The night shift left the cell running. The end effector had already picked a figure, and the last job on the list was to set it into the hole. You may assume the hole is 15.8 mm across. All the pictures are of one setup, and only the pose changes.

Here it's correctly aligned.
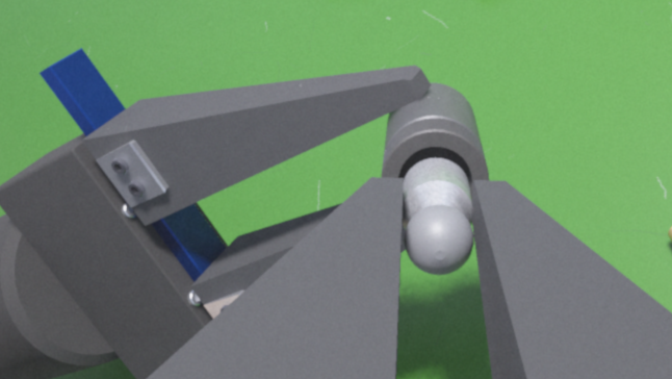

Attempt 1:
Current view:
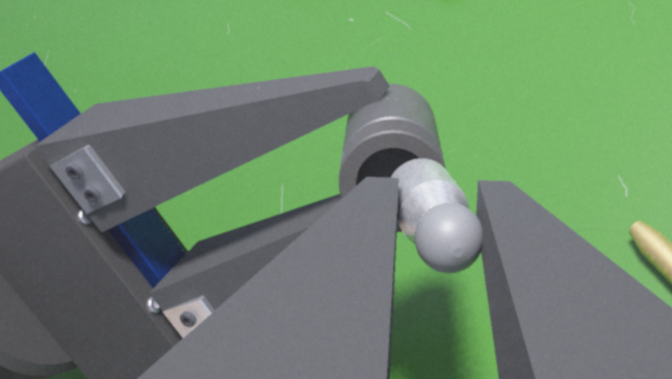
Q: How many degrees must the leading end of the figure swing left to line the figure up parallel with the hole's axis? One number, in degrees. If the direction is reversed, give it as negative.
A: -10
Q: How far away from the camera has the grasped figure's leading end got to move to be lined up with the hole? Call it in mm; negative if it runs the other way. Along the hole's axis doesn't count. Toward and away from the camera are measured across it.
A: -0.5

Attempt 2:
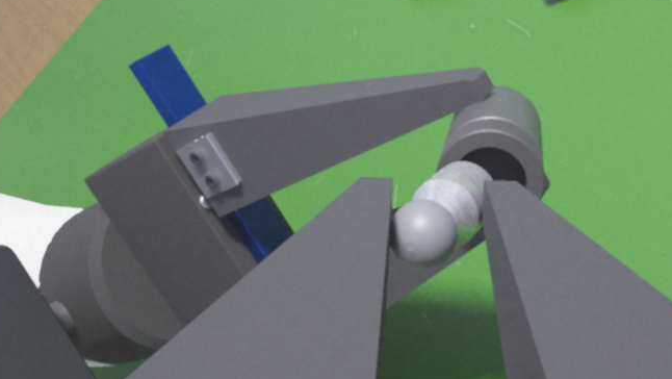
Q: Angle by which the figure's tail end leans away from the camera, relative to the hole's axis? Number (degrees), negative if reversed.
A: 0
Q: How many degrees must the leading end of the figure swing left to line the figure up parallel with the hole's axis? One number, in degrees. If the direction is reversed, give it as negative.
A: 14
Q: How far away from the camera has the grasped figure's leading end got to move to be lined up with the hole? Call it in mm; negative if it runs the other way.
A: -1.9

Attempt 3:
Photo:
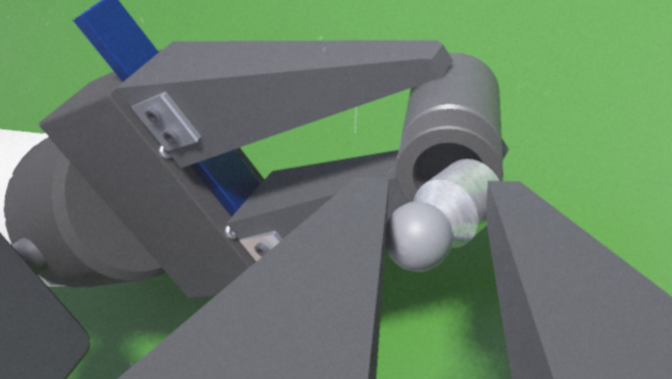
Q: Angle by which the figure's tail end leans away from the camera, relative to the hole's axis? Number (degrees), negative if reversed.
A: -10
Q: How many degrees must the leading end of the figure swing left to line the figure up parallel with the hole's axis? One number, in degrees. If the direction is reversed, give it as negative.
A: 24
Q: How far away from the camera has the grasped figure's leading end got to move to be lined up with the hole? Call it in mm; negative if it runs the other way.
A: -0.2

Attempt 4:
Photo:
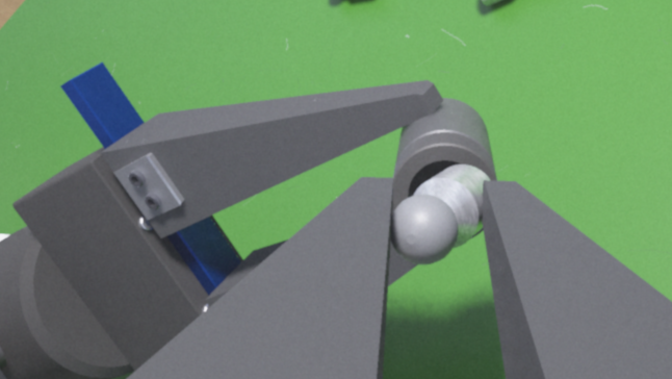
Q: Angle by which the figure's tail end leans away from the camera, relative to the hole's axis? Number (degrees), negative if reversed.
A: -7
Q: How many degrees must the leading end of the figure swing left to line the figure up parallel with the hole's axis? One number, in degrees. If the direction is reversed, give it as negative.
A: 19
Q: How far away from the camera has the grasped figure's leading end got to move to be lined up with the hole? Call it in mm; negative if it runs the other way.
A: 1.2

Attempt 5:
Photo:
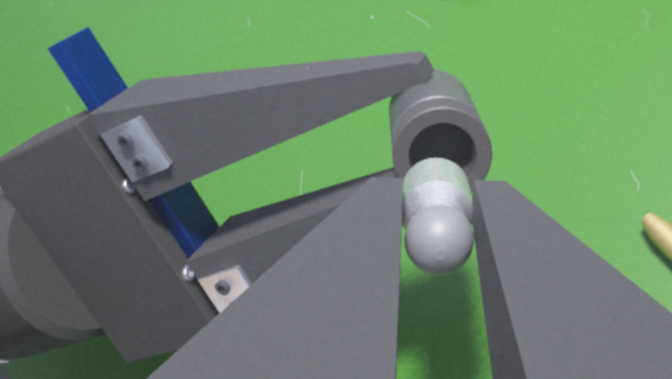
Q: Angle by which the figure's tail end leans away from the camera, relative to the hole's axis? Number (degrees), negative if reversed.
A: 0
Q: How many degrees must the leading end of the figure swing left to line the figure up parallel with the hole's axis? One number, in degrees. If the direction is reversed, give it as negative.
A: 3
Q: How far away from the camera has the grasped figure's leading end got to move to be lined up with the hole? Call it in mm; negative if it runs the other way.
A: -0.5

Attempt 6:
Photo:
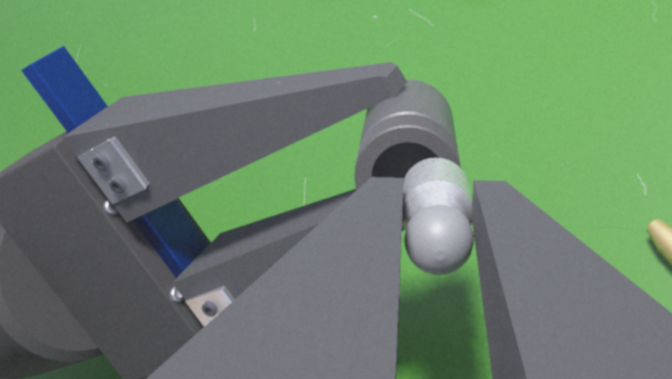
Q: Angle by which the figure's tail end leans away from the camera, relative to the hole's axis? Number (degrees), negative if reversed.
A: 0
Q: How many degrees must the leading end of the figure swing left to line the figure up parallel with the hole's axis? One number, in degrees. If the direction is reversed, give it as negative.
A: 0
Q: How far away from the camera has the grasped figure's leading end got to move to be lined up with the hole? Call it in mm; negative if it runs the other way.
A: -0.5

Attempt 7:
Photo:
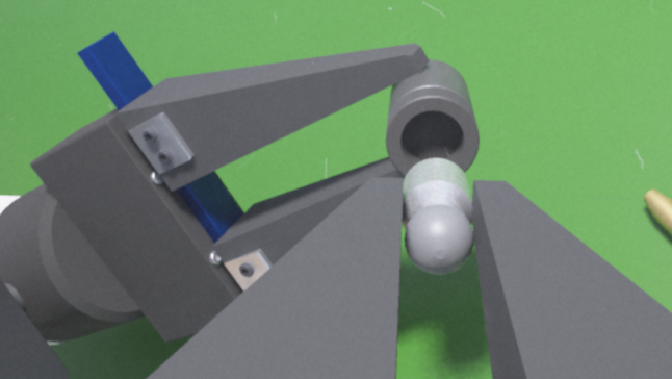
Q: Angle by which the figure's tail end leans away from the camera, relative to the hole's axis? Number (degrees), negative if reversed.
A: 0
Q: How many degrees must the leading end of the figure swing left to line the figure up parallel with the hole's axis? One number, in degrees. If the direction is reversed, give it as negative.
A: 0
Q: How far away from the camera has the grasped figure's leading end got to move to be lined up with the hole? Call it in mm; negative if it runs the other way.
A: -0.1
